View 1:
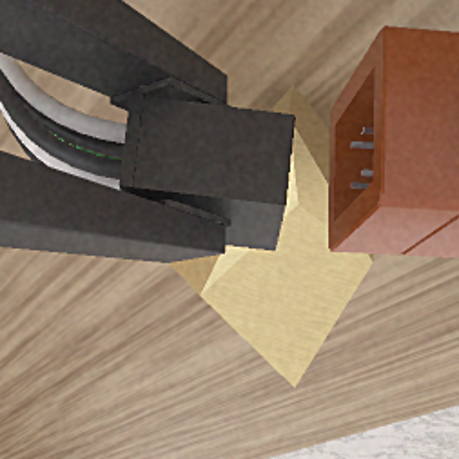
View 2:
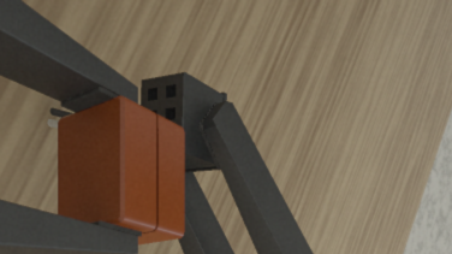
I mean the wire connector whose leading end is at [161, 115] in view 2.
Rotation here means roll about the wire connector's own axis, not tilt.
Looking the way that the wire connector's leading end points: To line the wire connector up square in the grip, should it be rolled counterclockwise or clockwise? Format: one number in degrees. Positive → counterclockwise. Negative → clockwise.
-6.3

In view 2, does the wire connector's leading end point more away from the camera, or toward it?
toward

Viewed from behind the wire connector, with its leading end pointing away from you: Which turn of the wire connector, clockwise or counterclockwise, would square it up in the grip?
clockwise

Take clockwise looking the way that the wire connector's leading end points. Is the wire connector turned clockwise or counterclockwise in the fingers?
counterclockwise
